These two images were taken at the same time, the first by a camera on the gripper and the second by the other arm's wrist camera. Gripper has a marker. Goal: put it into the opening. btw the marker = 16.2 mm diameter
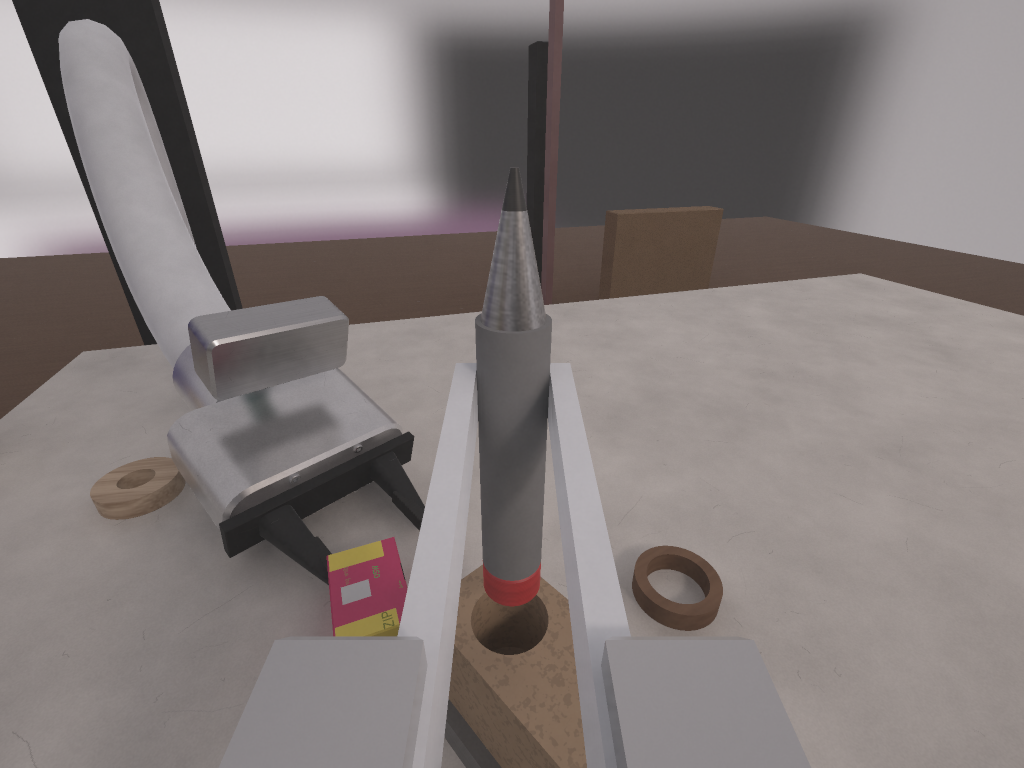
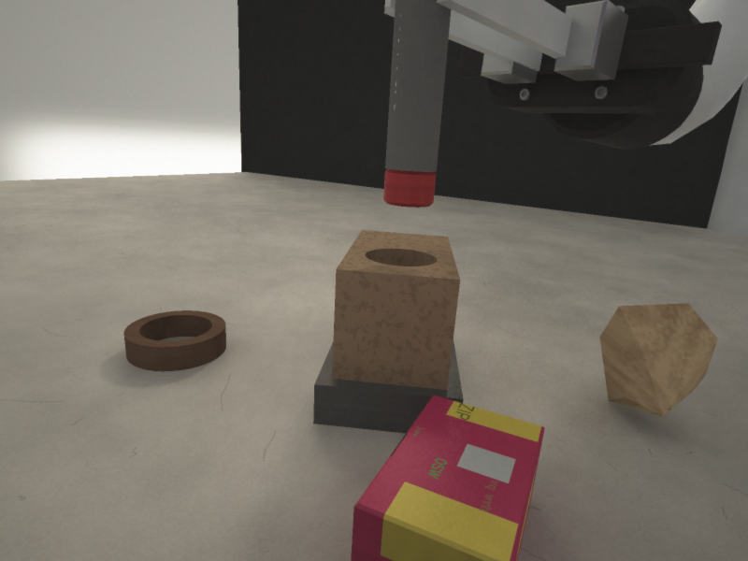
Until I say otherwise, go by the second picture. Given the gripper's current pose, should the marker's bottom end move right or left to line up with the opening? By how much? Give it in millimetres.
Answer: 0.9 mm left
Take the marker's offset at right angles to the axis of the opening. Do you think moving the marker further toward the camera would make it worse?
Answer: No
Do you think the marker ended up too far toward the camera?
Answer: No
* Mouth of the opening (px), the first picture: (509, 617)
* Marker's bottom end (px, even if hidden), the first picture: (511, 584)
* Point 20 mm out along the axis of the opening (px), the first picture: (509, 571)
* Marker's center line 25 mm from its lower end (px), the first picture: (512, 517)
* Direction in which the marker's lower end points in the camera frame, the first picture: [-0.01, 0.89, 0.46]
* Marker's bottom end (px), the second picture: (408, 204)
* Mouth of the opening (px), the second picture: (401, 256)
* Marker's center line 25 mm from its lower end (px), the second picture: (414, 122)
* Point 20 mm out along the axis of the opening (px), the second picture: (405, 195)
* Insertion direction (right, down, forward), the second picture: [-0.06, 0.95, 0.29]
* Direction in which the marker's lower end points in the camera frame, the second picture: [-0.06, 0.96, 0.29]
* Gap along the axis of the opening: 17.2 mm
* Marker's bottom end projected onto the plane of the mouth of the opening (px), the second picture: (403, 255)
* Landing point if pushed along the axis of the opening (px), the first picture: (511, 623)
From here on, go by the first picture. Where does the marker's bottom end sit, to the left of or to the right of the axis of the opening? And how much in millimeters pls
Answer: 0.6 mm right
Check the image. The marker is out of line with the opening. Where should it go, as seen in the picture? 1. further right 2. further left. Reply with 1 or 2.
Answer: 2
